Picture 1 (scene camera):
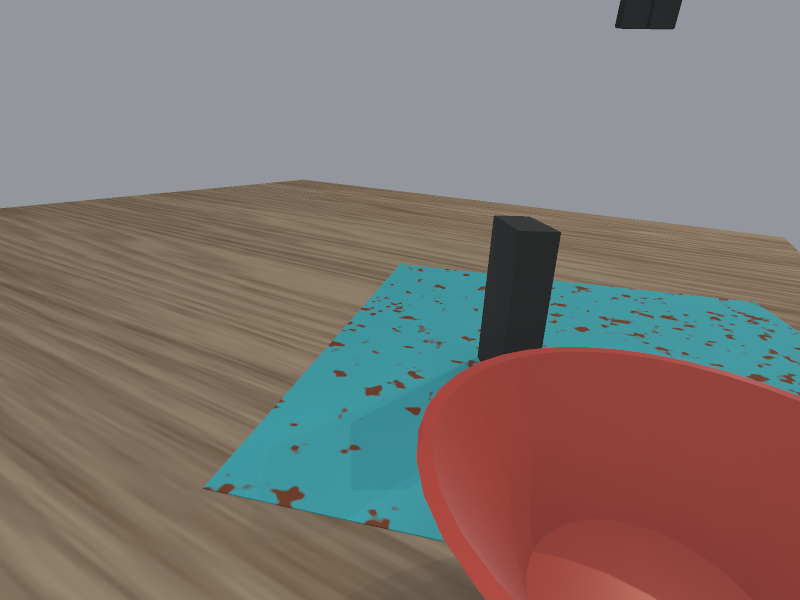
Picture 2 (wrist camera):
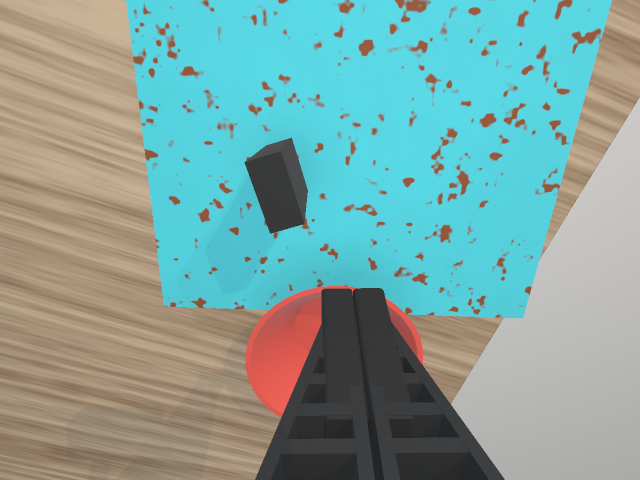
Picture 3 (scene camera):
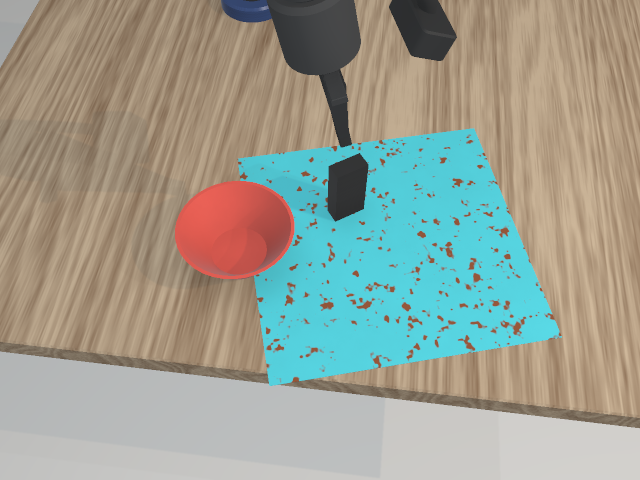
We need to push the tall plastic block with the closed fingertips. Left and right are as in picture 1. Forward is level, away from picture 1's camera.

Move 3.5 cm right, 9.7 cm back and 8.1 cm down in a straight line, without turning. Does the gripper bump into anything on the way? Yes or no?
No
